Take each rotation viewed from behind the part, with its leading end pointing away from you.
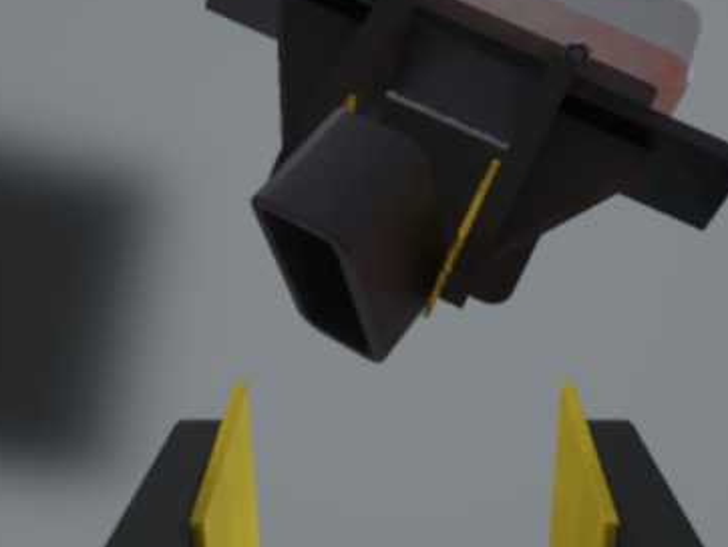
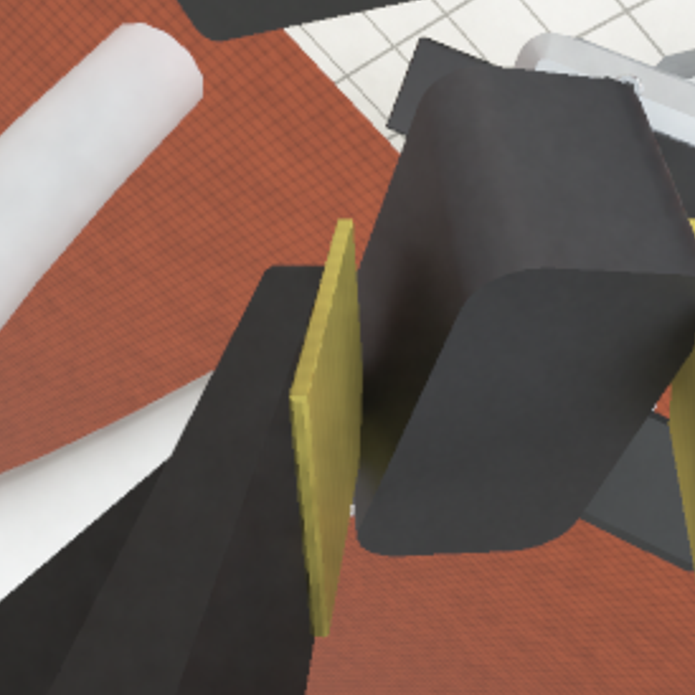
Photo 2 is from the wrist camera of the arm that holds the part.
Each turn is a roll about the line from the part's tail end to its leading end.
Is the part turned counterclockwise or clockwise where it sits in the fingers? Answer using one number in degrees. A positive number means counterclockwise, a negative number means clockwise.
-19
